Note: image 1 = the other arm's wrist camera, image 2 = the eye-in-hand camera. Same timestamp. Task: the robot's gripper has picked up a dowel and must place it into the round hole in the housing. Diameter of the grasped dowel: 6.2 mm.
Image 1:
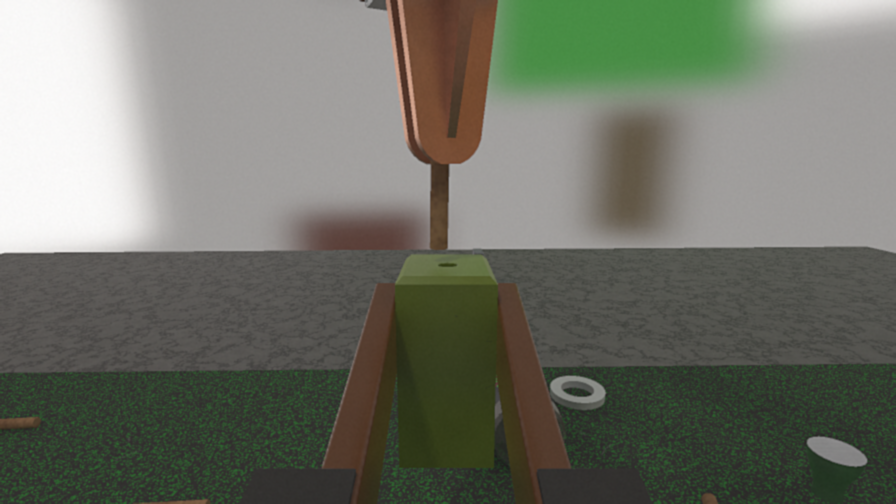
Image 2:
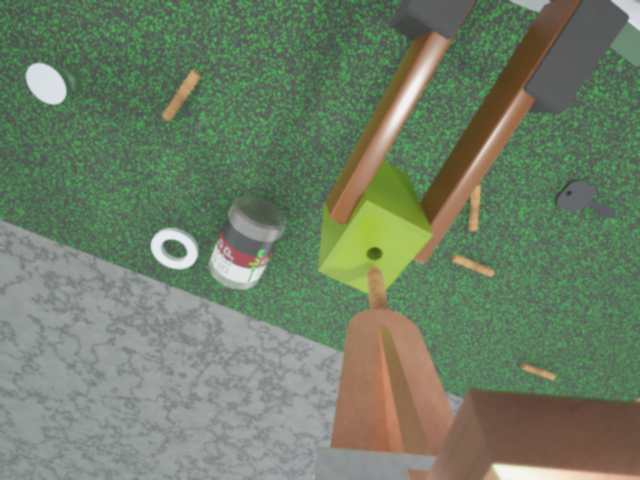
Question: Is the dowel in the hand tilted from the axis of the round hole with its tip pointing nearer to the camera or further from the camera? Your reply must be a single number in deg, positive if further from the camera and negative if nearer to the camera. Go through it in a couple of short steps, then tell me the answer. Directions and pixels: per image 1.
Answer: If it were straight, the dowel would be seen about 80° from end-on
It's seen about 78° from end-on
Its back end leans 80 - 78 = 2° nearer to the camera, so its tip points further from the camera
=> 2
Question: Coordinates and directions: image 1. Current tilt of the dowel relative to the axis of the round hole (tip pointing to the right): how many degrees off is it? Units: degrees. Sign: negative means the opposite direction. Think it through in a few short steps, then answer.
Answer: Tip at (438, 248)
20 mm back along its center line: (439, 189)
If it were straight, that would be at (438, 189)
The difference has a component of 1.1 px to the right
At about 3.0 px/mm, that's 1.1 / 3.0 = 0.4 mm
Its back end leans asin(0.4 / 20) = 1° that way, so its tip points to the left
=> -1
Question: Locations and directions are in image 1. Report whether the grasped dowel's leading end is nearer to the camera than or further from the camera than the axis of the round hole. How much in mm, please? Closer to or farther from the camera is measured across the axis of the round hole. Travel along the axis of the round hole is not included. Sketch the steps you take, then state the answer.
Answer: Image 1: tip at (438, 248), round hole at (447, 264)
Image 2: tip at (374, 273), round hole at (374, 254)
Let g be the gap along the axis, d the offset away from image 1's camera, and s the offset to the right in image 1
s ≈ -2.9 mm
In image 1 it looks 5.7 mm out along the axis: 0.98 g + 0.21 d = 5.7
In image 2 it looks -1.1 mm across the axis (right is positive): -0.62 d - 0.78 s = -1.1
Solving: g = 4.7 mm, d = 5.4 mm
=> 5.4 mm further
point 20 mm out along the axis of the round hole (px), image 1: (447, 204)
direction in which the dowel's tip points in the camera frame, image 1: [-0.02, 0.97, 0.24]
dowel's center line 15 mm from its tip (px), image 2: (377, 298)
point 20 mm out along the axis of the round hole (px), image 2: (378, 286)
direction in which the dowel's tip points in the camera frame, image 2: [0.05, -0.50, 0.86]
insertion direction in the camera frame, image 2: [0.05, -0.54, 0.84]
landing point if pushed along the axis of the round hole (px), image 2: (373, 266)
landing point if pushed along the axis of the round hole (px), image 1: (438, 261)
